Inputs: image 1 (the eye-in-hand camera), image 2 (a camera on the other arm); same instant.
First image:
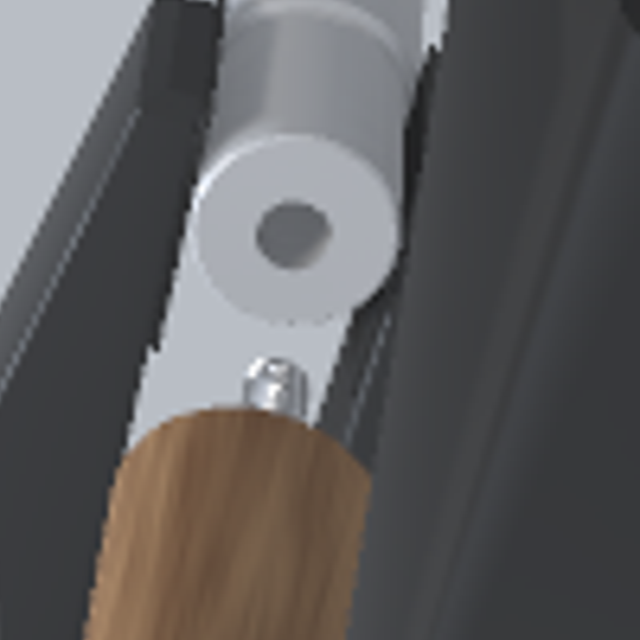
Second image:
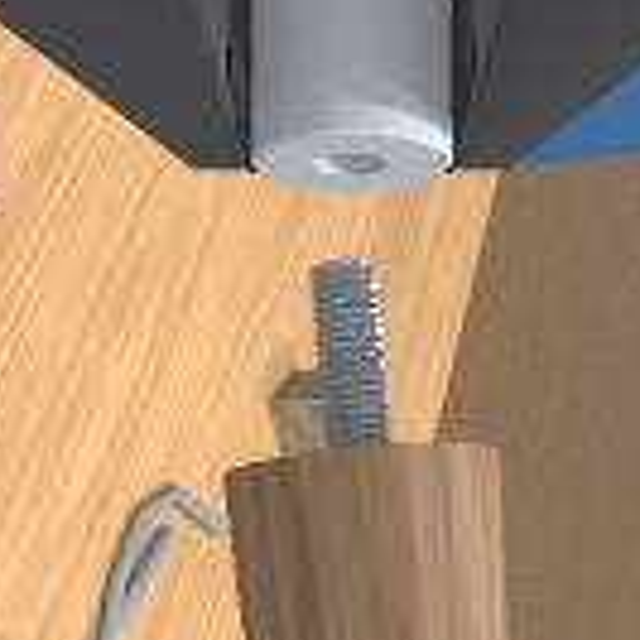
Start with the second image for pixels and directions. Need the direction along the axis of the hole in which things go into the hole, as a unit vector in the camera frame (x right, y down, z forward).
[0.00, -0.97, 0.24]
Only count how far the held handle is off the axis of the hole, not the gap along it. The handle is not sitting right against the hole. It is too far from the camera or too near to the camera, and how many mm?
Too near to the camera, by 6.8 mm.
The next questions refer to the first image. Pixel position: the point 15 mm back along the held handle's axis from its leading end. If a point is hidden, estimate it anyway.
x=252, y=501
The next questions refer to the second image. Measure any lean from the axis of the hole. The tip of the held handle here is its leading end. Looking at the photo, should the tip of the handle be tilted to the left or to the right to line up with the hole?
To the right.
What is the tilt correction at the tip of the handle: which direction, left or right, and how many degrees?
Right, 5°
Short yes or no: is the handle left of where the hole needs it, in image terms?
Yes
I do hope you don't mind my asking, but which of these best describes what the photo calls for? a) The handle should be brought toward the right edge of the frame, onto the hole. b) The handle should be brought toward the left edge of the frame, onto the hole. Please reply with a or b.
a
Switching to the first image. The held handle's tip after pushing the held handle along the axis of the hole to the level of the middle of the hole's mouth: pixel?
x=285, y=303
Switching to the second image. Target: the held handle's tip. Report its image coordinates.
x=341, y=266
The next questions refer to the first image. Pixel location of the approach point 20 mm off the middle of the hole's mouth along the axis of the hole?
x=281, y=384
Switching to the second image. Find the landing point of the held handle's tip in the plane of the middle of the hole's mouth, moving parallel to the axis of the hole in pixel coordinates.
x=341, y=141
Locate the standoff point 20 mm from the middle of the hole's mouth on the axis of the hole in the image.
x=352, y=377
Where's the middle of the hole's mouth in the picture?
x=351, y=164
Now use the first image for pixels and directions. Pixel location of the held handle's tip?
x=278, y=385
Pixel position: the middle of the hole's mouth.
x=294, y=236
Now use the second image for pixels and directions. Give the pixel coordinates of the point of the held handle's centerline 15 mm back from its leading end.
x=357, y=438
